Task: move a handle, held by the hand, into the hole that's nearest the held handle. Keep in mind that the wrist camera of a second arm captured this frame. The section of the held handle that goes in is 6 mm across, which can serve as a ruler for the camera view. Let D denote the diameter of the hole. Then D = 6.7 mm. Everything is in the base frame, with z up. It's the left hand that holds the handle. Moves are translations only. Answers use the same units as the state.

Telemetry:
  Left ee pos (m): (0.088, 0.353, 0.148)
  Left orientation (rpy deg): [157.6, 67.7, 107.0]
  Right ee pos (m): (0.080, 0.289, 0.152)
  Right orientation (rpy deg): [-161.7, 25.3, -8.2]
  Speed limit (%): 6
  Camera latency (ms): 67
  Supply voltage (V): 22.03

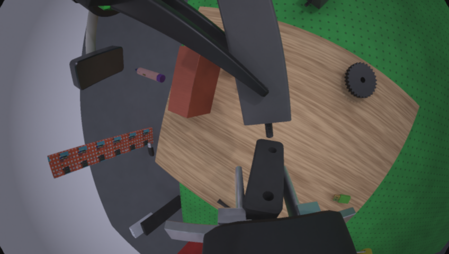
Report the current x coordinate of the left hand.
0.088 m
